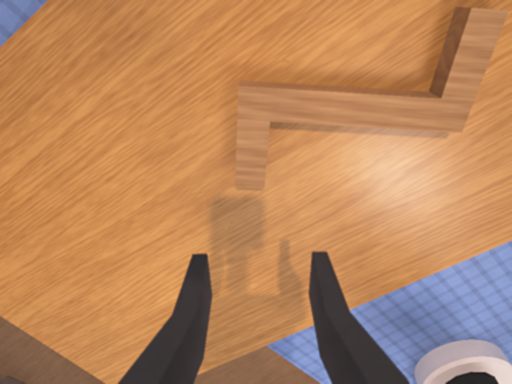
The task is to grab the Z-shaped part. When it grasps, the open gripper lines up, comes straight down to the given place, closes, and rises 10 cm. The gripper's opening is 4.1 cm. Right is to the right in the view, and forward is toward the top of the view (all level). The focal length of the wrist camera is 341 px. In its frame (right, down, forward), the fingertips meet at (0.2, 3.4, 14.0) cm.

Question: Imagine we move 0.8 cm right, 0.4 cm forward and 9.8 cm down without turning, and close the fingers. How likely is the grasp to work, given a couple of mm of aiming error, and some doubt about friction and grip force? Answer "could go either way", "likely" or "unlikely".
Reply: unlikely

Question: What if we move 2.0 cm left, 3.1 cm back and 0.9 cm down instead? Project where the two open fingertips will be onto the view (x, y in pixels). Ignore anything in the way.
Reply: (174, 310) and (259, 308)

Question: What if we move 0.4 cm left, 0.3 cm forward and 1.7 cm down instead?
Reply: (204, 244) and (296, 242)

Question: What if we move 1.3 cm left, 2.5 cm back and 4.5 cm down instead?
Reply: (198, 251) and (271, 249)

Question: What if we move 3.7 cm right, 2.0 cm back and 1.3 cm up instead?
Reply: (301, 335) and (402, 334)

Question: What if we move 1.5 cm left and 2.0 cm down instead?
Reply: (182, 244) and (271, 243)

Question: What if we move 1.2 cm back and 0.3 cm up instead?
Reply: (211, 300) and (308, 299)
